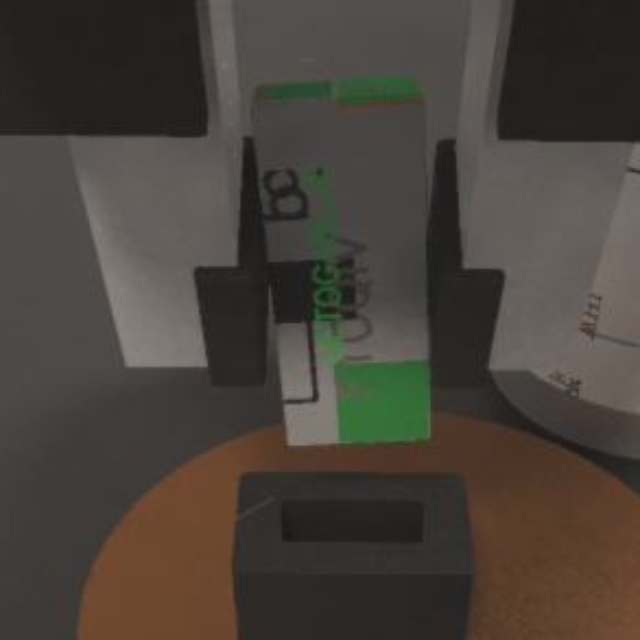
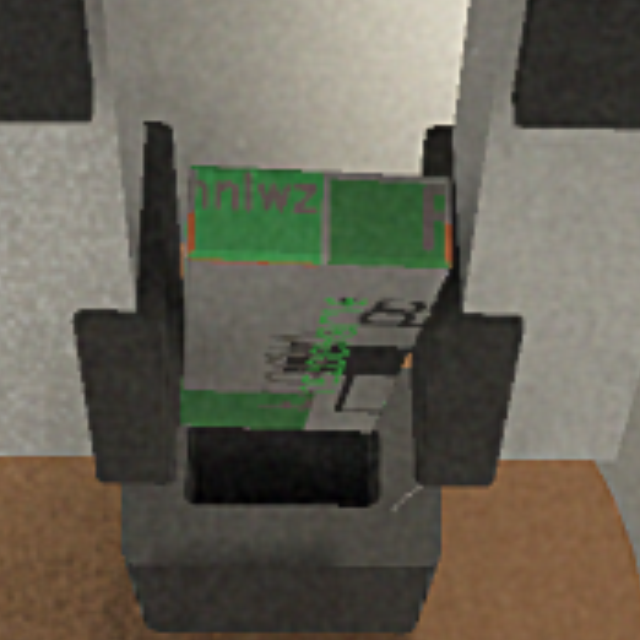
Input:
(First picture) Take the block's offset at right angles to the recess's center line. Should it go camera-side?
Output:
No.
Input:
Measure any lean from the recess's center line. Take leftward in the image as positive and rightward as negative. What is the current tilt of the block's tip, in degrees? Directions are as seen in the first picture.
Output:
-4°
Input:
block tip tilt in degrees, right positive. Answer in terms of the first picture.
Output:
4
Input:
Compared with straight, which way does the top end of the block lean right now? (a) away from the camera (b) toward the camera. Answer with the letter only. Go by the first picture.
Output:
a
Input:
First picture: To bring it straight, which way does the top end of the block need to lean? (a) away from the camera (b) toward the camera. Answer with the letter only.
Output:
b
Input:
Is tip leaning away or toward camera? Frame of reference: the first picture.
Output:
toward
